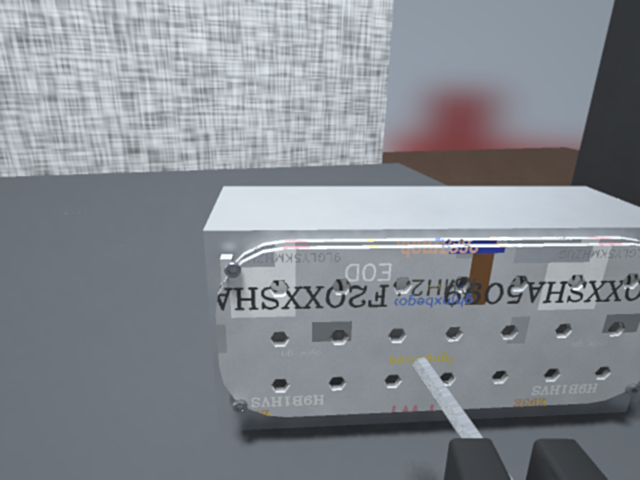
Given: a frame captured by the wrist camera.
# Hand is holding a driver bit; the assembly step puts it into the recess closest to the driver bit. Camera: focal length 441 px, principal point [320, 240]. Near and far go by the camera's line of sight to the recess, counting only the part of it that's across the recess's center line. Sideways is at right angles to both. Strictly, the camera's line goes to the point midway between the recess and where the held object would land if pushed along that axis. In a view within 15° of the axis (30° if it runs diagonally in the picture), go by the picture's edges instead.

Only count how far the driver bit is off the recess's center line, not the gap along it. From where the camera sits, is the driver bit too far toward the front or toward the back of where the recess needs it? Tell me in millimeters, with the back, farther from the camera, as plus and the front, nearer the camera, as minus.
-4.7 mm
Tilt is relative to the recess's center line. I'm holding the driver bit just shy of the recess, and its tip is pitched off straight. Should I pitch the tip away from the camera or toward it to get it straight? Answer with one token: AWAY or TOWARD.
AWAY
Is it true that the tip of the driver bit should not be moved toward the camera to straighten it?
Yes
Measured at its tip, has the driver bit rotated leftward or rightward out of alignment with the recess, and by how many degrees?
Leftward, 8.2°
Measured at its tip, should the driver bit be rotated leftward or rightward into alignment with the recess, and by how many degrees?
Rightward, 8.2°
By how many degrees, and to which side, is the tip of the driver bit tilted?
8.2° to the left
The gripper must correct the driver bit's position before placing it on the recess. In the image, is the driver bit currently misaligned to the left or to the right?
To the right
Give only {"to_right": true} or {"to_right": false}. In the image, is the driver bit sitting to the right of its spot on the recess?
{"to_right": true}
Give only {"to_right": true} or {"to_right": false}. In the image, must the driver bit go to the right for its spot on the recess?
{"to_right": false}
